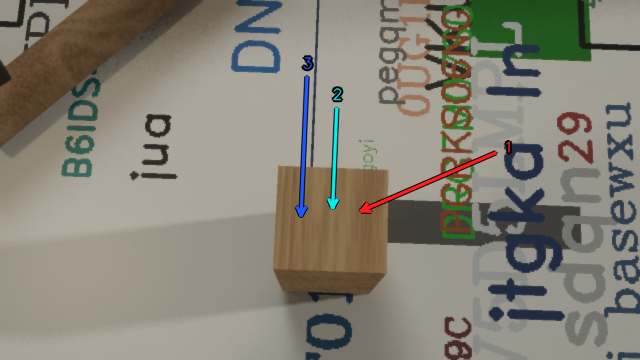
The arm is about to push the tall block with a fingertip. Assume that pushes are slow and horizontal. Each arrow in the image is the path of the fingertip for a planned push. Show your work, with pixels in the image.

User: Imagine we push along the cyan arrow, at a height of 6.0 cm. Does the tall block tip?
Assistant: Center of mass: [329, 237]
Path: [336, 108] to [332, 207]
The push is 6.0 cm up, and the edge of the base is 1.5 cm past the center of mass.
Tipping takes table friction over about 0.2, and most tables have more.
Answer: Yes
